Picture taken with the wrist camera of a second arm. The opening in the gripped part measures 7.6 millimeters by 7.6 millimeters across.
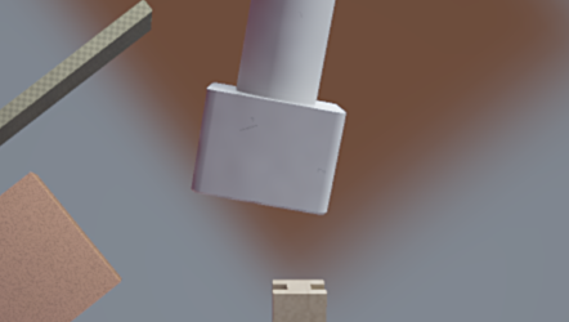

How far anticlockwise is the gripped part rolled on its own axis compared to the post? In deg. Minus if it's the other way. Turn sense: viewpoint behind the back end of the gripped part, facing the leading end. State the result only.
0

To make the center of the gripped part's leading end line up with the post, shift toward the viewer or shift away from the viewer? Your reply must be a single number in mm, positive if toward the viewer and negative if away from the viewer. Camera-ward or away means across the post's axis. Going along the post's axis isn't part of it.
-2.8

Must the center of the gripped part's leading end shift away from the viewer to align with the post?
Yes

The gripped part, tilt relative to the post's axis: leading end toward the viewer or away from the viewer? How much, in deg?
0 degrees

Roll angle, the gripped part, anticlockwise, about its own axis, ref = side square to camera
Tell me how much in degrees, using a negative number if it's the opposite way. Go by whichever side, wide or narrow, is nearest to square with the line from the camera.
+2

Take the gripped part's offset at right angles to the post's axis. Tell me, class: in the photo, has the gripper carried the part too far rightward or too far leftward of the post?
It has carried it too far leftward.

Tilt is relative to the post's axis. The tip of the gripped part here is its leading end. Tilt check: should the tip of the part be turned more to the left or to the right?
right

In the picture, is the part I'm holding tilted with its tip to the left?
Yes

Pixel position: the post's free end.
[298, 286]

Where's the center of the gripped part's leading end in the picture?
[258, 193]

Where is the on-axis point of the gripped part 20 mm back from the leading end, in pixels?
[286, 36]

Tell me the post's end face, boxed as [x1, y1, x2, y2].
[272, 280, 326, 293]

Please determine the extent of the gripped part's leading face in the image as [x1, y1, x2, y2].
[189, 173, 326, 216]

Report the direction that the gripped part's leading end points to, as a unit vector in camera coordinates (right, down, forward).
[-0.17, 0.96, 0.22]

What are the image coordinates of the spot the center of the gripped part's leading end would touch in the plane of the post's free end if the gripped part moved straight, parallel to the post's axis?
[258, 292]
